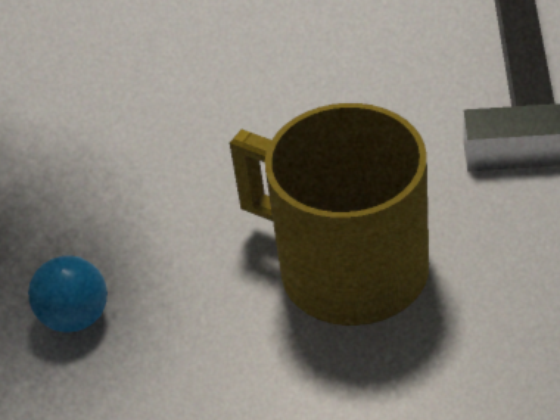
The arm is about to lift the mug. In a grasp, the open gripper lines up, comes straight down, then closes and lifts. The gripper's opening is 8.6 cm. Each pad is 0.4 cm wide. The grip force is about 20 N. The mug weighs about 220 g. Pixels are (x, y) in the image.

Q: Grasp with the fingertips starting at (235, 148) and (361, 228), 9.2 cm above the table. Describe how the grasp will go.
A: The fingers miss it, and close on air.
